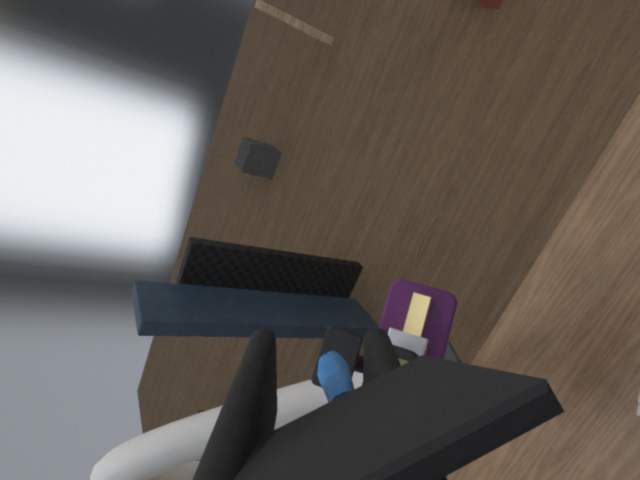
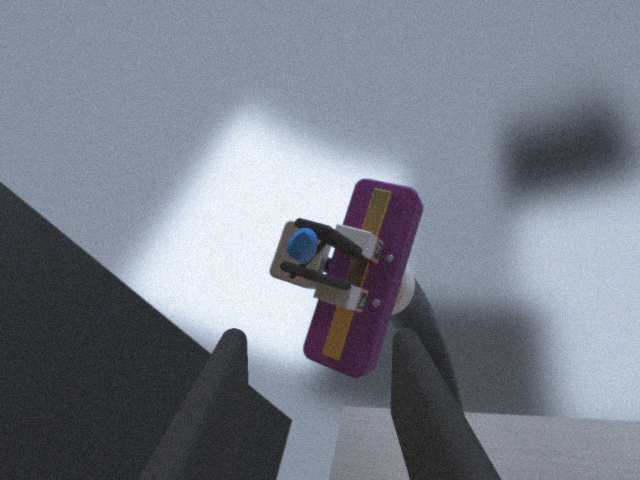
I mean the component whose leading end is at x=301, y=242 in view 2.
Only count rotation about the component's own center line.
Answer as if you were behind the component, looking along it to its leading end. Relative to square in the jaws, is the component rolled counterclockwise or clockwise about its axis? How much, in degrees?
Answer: 26° counterclockwise
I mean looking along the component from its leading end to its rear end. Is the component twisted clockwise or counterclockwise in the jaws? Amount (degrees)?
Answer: 26° clockwise
